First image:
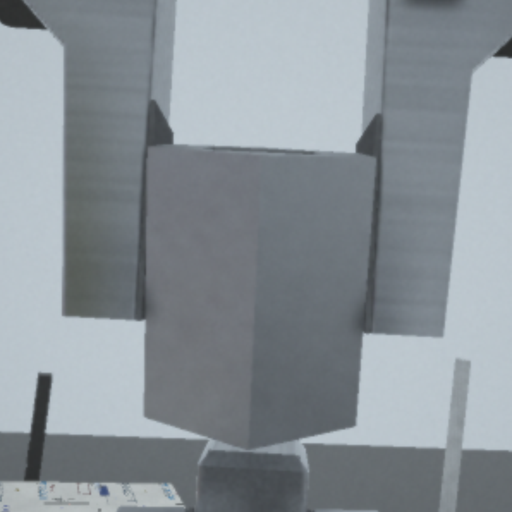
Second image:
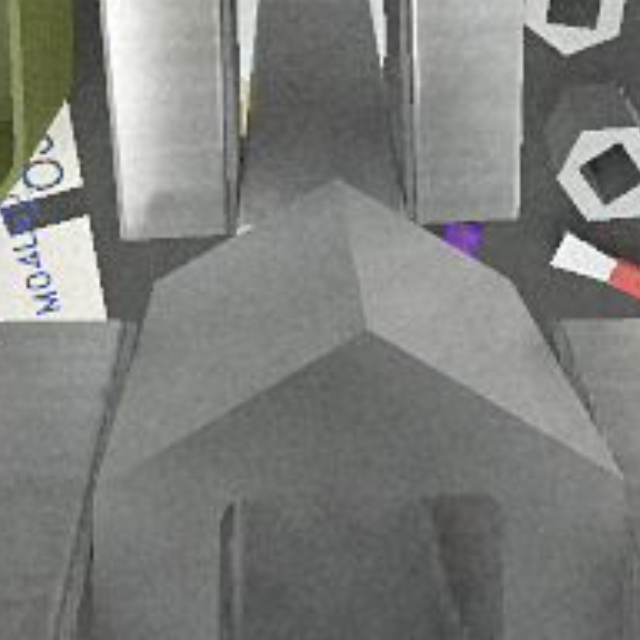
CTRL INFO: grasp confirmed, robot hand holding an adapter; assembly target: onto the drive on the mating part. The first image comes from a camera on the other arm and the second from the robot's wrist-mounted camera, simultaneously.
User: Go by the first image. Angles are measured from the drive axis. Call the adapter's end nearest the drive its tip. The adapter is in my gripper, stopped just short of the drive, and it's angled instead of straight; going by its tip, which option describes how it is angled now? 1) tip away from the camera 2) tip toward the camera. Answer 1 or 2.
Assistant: 1
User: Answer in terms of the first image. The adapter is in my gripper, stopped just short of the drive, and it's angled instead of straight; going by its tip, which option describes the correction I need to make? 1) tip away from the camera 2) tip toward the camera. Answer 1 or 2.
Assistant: 2
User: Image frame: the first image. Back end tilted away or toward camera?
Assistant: toward
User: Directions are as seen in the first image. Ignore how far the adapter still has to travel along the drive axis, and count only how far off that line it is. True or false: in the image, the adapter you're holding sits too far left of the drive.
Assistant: True
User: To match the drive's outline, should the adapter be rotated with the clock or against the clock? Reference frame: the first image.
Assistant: with
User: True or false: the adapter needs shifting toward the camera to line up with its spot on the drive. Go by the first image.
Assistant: True
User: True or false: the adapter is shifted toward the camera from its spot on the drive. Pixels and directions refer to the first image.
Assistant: False
